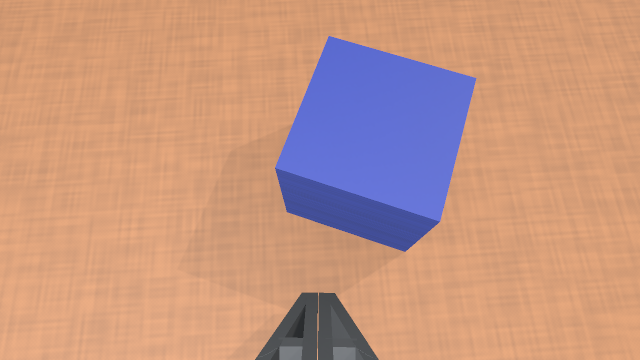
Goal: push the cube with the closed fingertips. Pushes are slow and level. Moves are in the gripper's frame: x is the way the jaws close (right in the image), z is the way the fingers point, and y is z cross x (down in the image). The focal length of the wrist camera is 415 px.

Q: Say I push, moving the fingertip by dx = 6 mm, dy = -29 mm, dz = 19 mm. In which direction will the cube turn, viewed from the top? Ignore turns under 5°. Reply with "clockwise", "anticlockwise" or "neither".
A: clockwise
